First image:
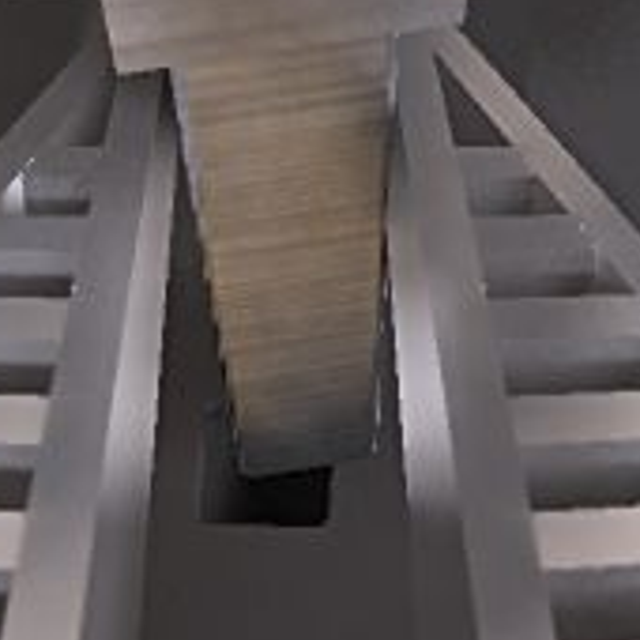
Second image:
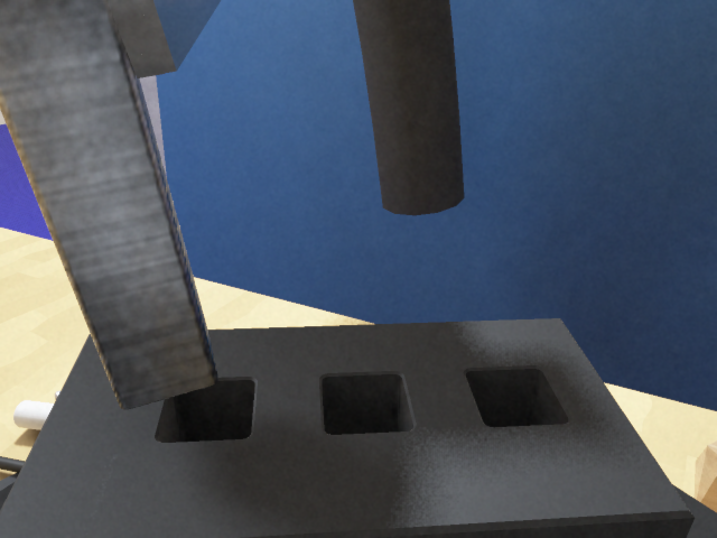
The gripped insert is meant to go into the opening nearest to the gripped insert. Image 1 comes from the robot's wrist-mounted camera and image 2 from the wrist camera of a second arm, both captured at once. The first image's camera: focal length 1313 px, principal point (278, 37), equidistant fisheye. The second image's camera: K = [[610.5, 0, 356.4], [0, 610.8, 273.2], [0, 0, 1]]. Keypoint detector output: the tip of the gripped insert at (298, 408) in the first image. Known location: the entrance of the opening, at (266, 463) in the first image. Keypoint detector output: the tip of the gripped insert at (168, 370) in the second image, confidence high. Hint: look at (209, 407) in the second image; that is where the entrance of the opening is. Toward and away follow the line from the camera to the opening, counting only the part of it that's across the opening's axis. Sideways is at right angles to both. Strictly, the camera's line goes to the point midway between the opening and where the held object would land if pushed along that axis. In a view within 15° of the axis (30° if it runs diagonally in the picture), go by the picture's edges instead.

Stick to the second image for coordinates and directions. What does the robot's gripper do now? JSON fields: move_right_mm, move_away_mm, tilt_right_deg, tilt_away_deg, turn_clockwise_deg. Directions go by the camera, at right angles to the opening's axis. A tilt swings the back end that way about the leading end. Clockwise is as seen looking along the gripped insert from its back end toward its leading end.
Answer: {"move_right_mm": 4.8, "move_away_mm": 1.2, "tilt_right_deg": 7, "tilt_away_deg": 0, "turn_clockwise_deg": 13}

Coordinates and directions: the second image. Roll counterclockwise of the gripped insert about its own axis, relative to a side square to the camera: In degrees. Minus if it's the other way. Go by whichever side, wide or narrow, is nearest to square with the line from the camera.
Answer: -7

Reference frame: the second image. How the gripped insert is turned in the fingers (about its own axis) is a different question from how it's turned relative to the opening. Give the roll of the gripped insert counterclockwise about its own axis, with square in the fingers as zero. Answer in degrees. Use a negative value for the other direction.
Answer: 9

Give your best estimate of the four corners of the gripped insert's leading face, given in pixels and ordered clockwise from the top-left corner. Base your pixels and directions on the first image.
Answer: (229, 364), (347, 345), (370, 453), (246, 474)

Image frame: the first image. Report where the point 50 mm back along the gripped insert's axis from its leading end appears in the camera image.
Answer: (275, 74)

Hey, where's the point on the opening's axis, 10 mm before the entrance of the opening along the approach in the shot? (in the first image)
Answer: (248, 426)

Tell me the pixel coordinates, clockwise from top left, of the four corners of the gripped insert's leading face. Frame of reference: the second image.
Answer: (124, 357), (205, 335), (215, 385), (125, 410)

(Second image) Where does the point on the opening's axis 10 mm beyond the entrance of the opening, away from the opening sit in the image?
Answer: (202, 353)

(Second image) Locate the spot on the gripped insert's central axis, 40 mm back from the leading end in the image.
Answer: (70, 74)

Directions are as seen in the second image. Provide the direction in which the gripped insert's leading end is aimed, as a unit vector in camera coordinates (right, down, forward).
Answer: [0.09, 0.85, 0.53]

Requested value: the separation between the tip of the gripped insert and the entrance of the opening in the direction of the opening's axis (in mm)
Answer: 9.0 mm

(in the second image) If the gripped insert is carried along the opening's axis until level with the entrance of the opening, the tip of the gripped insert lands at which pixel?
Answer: (176, 419)

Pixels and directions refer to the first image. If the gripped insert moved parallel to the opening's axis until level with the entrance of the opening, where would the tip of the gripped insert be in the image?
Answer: (311, 442)

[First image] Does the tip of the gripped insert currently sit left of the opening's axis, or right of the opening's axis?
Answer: Right

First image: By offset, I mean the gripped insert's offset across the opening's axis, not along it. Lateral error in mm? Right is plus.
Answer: 4.9 mm
